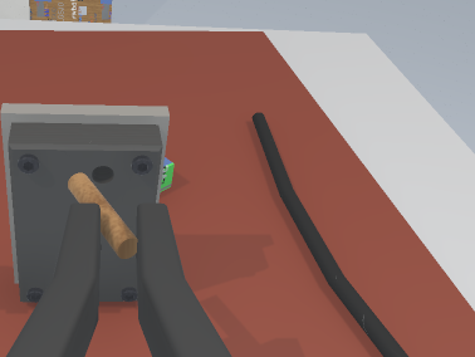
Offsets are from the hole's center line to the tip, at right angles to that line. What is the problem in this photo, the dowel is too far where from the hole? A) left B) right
A

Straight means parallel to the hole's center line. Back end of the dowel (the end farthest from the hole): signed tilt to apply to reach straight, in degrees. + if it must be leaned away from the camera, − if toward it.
4°

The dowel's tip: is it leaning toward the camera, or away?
away

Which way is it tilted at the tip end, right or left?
left

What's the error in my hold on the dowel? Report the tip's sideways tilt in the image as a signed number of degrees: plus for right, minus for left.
-24°

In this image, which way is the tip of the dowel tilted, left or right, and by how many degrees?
Left, 24 degrees

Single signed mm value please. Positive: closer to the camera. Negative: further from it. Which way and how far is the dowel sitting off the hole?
7.5
